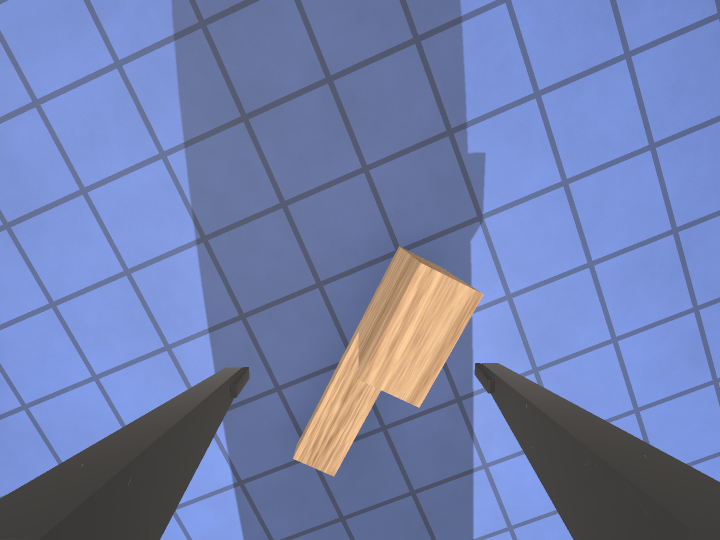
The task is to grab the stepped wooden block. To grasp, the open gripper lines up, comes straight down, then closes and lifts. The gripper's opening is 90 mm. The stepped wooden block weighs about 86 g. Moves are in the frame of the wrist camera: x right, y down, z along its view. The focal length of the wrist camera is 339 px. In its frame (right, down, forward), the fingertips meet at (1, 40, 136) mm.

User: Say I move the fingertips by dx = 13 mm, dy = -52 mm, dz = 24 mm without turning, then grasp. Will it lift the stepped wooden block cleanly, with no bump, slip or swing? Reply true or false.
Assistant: false
